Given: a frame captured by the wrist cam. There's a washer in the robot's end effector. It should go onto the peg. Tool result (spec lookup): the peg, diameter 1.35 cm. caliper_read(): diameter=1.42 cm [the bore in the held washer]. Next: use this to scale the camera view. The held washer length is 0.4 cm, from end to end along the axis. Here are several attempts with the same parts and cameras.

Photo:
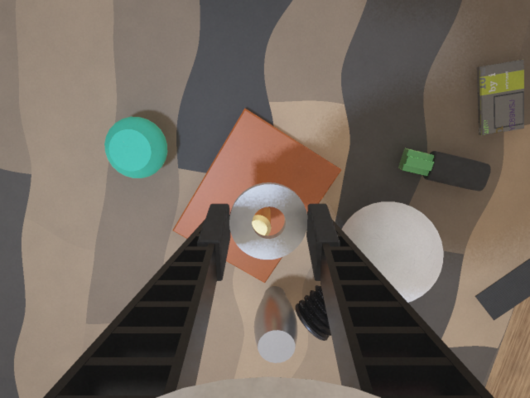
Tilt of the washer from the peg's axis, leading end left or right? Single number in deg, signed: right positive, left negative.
-4

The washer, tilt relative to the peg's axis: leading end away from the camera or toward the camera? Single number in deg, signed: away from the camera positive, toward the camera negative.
0

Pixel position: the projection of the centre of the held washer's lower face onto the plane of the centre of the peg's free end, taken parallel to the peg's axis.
(268, 204)

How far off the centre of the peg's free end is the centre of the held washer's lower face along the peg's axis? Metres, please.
0.025 m

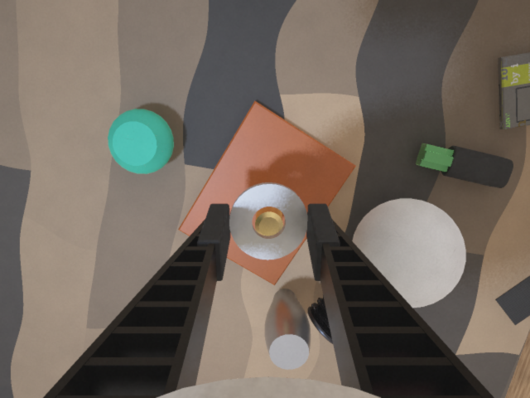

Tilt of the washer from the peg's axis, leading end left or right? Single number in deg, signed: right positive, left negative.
-4

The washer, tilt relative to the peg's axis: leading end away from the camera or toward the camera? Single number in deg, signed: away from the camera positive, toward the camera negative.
0

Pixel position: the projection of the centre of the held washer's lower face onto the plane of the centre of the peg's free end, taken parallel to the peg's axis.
(268, 210)

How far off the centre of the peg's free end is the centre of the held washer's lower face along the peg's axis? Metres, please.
0.015 m

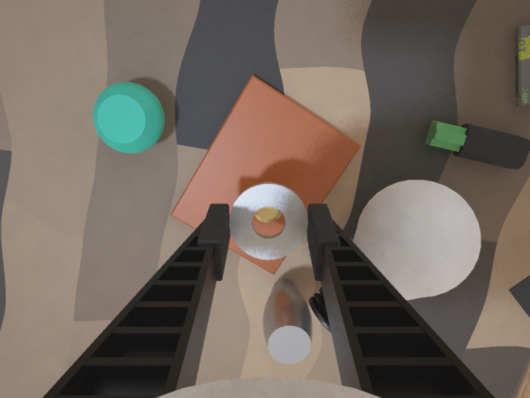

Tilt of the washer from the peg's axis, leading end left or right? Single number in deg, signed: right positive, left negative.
0

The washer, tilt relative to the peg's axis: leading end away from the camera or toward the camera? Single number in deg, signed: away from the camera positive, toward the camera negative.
1

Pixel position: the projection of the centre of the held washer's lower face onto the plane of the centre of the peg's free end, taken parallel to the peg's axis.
(268, 218)

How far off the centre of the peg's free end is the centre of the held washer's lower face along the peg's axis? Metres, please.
0.003 m

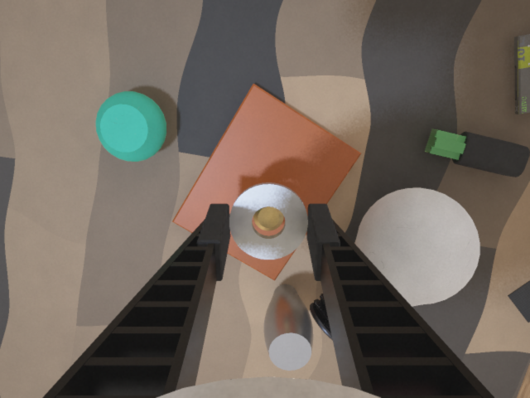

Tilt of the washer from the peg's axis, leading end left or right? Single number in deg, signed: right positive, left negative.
0

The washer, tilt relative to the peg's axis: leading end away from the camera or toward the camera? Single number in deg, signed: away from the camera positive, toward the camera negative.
0

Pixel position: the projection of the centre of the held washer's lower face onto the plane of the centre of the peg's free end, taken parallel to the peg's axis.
(268, 217)

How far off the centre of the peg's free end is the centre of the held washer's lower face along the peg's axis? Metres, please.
0.004 m

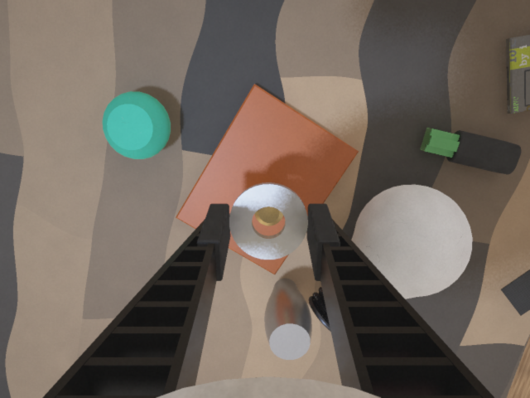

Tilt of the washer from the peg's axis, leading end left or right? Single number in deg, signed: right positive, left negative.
0

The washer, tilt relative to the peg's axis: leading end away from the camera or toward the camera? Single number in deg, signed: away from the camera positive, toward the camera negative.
0

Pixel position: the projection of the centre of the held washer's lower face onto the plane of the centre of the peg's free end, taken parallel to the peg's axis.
(268, 213)

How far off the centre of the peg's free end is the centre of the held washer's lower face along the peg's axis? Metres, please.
0.011 m

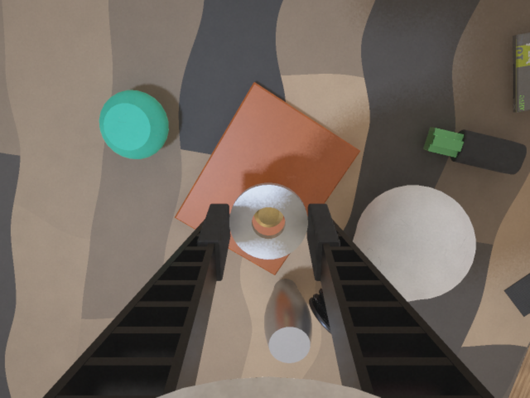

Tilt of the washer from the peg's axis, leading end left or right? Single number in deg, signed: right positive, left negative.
0

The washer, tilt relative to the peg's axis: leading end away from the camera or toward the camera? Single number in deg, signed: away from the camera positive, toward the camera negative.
-1

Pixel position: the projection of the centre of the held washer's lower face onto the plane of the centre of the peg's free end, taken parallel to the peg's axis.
(268, 214)

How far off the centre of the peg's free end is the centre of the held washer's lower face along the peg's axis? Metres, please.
0.008 m

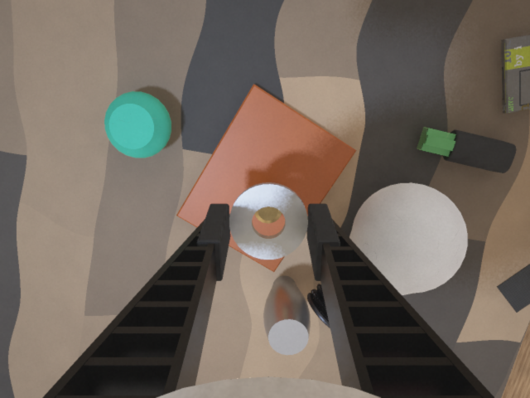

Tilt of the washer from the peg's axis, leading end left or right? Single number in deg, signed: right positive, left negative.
0

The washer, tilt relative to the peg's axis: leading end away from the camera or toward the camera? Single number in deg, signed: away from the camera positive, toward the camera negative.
0

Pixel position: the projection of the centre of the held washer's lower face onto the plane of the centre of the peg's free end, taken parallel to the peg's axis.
(268, 211)

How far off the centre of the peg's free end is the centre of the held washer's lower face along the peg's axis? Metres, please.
0.014 m

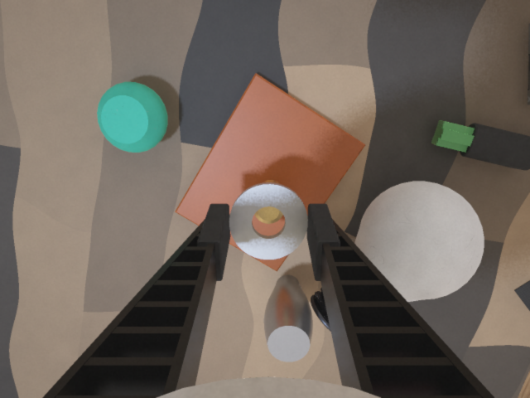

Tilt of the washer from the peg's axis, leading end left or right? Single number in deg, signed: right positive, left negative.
-3

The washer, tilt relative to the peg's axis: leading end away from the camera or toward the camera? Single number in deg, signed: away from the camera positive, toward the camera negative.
3

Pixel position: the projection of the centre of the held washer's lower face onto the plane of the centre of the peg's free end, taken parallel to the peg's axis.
(268, 217)

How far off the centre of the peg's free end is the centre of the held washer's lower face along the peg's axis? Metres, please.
0.004 m
